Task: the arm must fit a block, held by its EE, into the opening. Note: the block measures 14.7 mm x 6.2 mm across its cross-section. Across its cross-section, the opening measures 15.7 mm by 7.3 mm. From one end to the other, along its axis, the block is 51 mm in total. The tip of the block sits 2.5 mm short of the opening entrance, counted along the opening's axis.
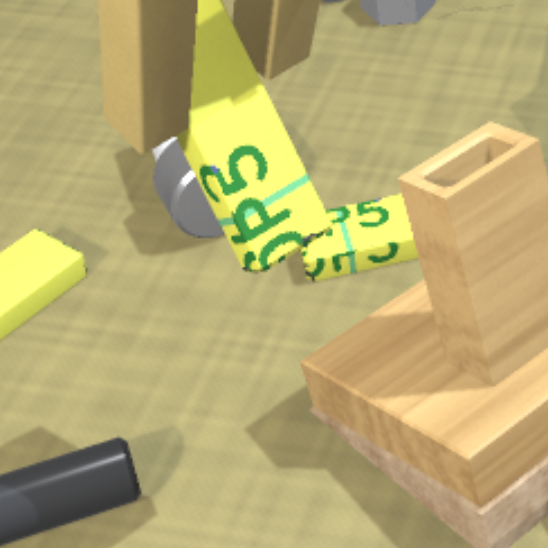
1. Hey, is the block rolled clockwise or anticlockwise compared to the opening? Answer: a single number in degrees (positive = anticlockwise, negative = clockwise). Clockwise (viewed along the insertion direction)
+3
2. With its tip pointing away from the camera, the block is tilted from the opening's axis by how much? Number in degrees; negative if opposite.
-19
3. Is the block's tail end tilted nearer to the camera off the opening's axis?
no
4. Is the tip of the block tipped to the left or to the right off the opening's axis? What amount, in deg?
11° right
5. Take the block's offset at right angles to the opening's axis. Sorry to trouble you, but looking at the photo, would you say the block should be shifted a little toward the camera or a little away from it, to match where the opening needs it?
away
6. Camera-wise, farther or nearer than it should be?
Nearer
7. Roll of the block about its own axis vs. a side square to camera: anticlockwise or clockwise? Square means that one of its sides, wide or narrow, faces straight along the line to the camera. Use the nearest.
anticlockwise
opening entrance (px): [468, 158]
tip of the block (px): [291, 252]
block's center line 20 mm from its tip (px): [234, 139]
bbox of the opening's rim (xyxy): [420, 132, 516, 186]
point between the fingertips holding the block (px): [210, 84]
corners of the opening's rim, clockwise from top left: [420, 174], [488, 132], [516, 142], [447, 186]
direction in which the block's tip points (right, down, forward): [0.42, 0.90, 0.15]
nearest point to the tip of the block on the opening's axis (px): [465, 146]
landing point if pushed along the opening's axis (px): [295, 264]
